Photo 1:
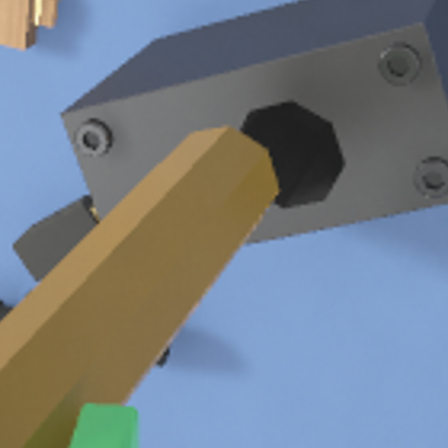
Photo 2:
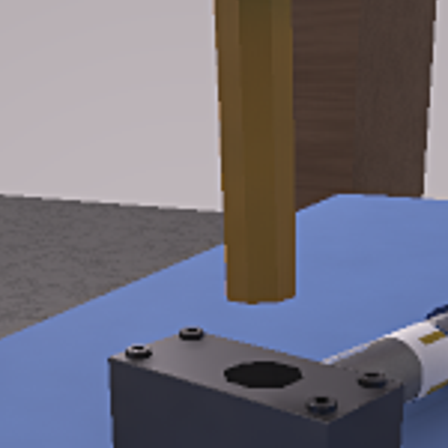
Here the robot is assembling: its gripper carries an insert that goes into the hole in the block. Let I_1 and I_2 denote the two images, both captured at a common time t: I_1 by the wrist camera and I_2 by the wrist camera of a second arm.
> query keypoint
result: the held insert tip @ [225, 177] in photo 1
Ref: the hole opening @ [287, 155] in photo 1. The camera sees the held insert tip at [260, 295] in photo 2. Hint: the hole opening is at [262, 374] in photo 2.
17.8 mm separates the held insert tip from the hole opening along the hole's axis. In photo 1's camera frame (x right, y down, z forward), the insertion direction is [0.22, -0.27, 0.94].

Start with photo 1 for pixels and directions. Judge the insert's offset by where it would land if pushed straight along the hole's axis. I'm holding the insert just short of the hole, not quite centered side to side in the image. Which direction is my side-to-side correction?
Rightward.
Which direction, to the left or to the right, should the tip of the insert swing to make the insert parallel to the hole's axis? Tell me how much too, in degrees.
left, 2°
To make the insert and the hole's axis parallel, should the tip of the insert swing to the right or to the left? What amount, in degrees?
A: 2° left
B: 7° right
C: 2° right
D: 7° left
A
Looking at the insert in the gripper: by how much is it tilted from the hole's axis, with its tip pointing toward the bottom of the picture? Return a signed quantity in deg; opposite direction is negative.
-1
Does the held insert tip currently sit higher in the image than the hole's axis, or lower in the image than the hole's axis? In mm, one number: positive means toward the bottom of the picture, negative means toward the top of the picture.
-2.8
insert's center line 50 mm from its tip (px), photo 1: [87, 338]
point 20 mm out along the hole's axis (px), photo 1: [255, 203]
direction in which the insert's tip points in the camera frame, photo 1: [0.26, -0.28, 0.92]
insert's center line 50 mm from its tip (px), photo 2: [254, 73]
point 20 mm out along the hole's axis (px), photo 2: [263, 293]
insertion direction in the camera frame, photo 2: [0.02, 0.93, 0.36]
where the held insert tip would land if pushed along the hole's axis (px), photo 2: [260, 366]
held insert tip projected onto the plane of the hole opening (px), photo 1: [256, 137]
